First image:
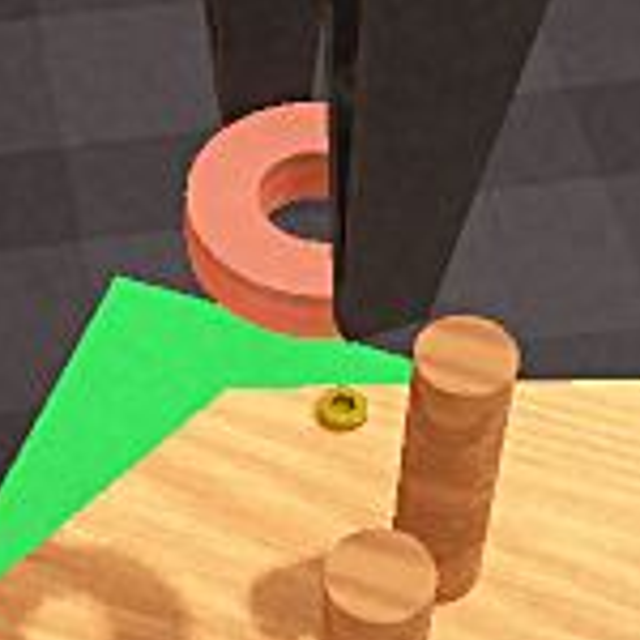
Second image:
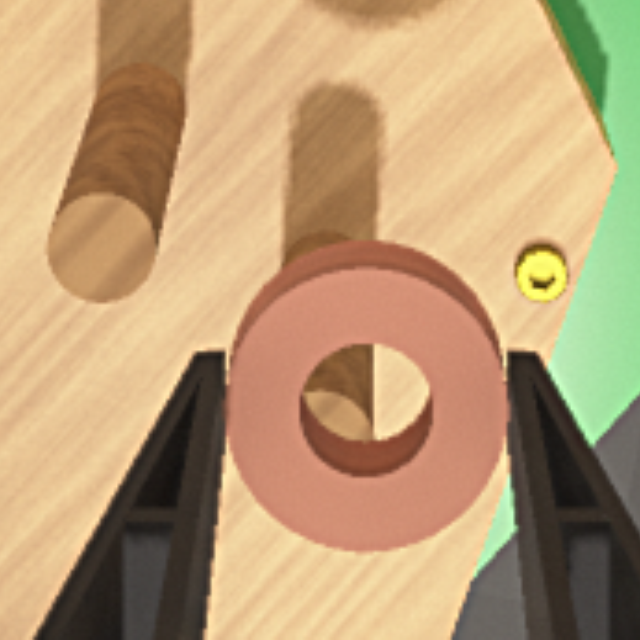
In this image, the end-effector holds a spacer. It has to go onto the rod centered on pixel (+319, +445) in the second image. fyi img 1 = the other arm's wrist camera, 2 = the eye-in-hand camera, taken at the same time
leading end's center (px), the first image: (318, 242)
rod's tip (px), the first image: (466, 354)
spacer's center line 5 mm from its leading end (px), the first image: (320, 200)
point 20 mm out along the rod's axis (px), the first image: (490, 200)
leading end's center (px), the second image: (366, 376)
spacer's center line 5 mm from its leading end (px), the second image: (366, 406)
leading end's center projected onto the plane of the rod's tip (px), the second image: (365, 288)
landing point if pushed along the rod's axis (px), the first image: (310, 365)
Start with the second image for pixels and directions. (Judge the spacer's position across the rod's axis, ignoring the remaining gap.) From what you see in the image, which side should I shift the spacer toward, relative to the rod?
The left
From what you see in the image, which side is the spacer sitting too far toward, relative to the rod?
The right
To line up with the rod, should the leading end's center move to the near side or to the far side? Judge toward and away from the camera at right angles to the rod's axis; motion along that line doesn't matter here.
far side
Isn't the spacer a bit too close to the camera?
Yes
